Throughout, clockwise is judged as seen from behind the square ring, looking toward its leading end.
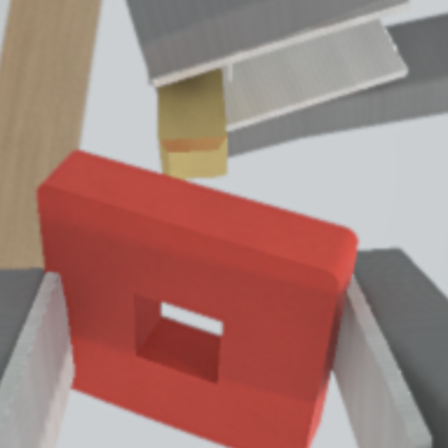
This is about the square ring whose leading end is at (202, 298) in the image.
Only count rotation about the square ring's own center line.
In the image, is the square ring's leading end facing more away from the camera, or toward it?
away
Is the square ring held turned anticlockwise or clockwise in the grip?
clockwise
